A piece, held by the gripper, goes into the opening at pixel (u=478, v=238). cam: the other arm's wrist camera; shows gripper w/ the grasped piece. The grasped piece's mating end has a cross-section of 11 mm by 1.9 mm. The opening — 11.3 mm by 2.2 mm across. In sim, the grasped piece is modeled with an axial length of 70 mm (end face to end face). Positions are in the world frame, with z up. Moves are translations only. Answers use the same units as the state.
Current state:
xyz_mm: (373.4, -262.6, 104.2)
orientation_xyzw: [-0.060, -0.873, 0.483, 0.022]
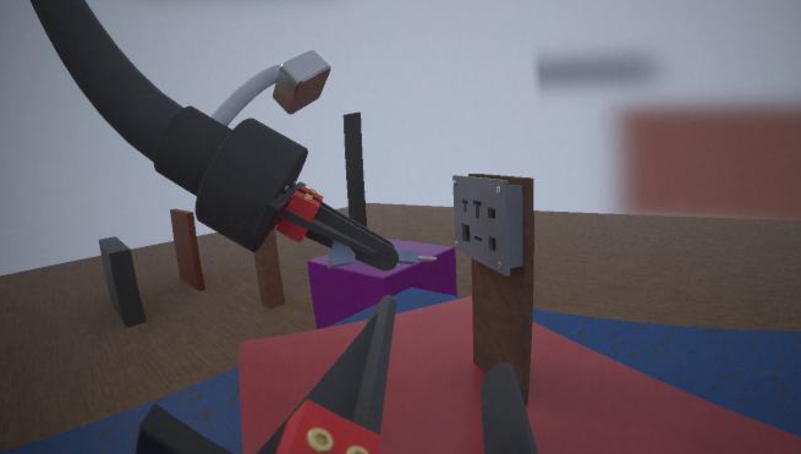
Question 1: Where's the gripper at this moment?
(373.4, -262.6, 104.2)
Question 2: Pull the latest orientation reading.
[-0.060, -0.873, 0.483, 0.022]
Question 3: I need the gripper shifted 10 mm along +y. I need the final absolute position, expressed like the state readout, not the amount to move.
(373.4, -252.6, 104.2)
